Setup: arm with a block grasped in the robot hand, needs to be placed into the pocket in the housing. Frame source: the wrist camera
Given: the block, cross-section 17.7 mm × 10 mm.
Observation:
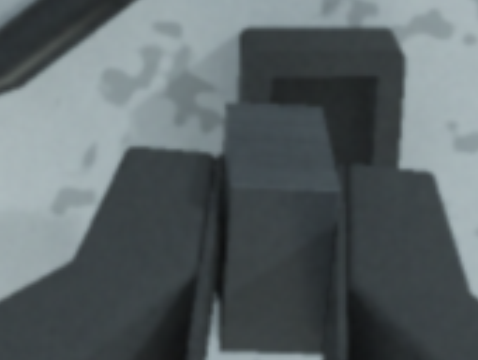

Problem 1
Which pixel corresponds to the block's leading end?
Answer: [267, 181]
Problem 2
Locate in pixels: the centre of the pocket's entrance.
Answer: [321, 158]
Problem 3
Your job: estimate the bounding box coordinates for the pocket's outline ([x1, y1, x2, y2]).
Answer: [267, 76, 378, 236]
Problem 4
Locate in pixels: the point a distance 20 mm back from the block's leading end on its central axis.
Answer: [278, 272]
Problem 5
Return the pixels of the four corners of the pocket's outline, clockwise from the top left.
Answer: [271, 76], [378, 76], [368, 234], [267, 236]
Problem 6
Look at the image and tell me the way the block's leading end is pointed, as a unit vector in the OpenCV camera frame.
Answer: [-0.08, -0.43, 0.90]
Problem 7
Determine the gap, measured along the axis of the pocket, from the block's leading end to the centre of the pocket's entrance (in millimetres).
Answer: 8.7 mm
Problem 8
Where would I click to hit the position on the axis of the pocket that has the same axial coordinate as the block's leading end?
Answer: [330, 190]
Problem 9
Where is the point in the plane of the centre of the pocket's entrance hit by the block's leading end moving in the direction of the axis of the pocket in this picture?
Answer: [261, 149]
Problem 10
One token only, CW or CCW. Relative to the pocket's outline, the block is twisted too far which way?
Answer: CW
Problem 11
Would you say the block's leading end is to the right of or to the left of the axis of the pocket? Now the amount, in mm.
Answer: Left, 6.3 mm
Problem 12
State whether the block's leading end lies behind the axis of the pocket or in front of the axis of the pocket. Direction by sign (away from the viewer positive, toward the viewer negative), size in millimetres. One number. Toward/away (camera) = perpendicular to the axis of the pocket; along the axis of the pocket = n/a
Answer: -2.7
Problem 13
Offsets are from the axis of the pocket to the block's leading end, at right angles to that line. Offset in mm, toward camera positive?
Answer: 2.7 mm
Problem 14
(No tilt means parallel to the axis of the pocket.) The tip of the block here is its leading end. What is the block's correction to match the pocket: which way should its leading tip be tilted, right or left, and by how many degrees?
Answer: Left, 2 degrees
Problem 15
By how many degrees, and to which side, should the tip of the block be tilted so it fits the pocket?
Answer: 2° to the left
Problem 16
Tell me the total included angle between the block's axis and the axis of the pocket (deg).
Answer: 2°
